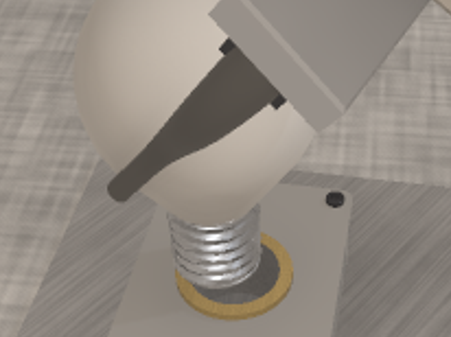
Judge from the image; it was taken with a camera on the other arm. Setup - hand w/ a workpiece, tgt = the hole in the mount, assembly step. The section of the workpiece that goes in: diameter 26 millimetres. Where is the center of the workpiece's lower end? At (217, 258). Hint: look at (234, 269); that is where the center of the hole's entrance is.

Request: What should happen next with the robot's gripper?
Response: Move the workpiece 5 mm right and 3 mm toward the camera. Then guide it straight in.
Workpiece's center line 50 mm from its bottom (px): (204, 117)
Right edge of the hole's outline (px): (279, 266)
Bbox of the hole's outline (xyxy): [188, 237, 279, 304]
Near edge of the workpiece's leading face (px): (219, 288)
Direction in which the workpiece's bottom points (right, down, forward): [0.01, 0.64, 0.76]
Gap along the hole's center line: 2 mm
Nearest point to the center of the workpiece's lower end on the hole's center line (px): (233, 264)
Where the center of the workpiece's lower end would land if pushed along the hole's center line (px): (218, 263)
